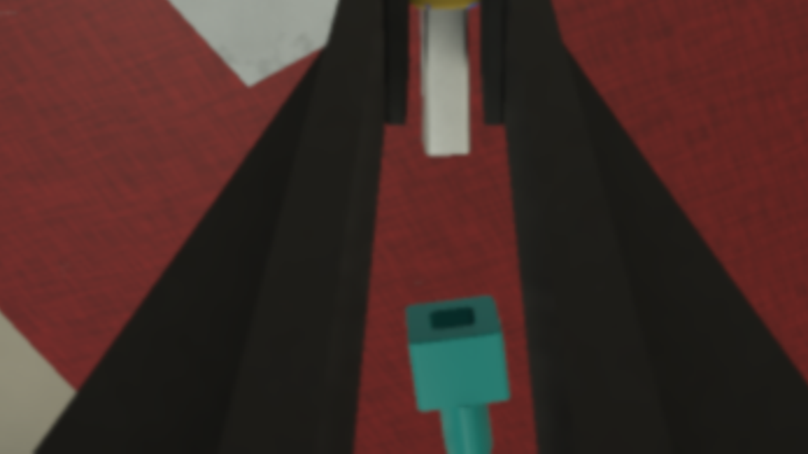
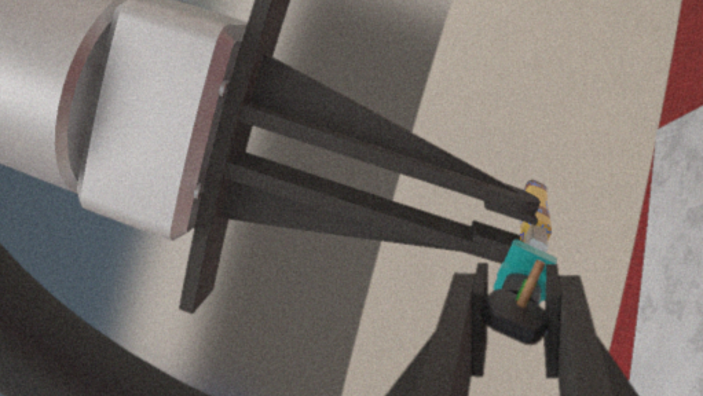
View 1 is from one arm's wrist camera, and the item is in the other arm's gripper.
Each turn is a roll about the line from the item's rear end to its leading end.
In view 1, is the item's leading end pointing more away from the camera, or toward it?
Toward
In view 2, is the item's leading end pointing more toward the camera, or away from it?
Away
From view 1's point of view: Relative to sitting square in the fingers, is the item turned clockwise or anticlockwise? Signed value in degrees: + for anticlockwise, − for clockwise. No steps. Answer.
23
